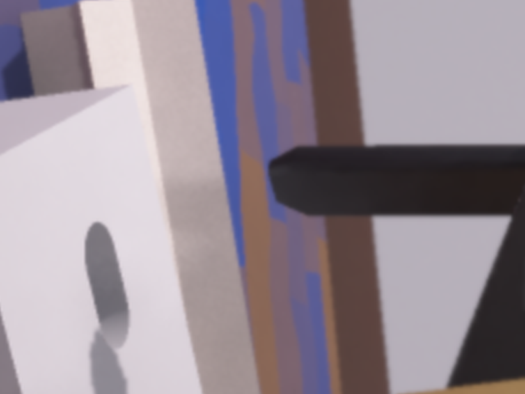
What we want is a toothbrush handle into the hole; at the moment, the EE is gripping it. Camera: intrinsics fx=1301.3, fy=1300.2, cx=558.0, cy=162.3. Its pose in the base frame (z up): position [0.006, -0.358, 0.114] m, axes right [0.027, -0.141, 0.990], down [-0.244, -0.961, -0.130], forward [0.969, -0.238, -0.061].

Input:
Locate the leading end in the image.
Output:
(274, 181)
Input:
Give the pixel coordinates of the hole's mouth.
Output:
(107, 285)
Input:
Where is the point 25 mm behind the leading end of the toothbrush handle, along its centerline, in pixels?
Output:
(463, 181)
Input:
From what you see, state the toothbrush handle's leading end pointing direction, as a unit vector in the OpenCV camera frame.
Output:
[-1.00, 0.00, 0.04]
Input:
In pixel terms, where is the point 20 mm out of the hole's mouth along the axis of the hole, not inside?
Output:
(252, 267)
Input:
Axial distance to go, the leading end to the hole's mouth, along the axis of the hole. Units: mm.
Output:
25 mm
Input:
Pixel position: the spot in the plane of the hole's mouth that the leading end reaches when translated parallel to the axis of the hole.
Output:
(87, 205)
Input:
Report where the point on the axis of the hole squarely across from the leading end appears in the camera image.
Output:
(291, 262)
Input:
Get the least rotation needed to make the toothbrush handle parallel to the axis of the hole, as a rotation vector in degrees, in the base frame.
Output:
[-8, 0, 0]
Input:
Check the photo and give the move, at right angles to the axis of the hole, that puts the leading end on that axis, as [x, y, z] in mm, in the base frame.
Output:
[0.3, -11.4, 0.0]
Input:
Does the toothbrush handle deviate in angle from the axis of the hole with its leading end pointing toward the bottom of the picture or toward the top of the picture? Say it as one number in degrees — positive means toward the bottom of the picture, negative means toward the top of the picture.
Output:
-7
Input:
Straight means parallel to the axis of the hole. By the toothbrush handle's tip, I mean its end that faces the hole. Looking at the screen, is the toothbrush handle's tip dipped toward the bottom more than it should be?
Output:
No
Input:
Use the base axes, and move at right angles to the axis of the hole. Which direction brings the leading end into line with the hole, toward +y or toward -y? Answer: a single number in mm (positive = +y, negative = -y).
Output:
-11
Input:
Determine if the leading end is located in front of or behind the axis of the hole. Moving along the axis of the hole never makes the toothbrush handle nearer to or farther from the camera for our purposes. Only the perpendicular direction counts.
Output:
In front
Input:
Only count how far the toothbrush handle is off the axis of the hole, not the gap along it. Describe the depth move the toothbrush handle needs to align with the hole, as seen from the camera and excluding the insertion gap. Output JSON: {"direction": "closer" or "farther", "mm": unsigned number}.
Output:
{"direction": "farther", "mm": 3}
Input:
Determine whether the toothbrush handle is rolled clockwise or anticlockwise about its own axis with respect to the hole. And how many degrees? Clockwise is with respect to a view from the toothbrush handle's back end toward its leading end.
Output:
Anticlockwise, 34 degrees
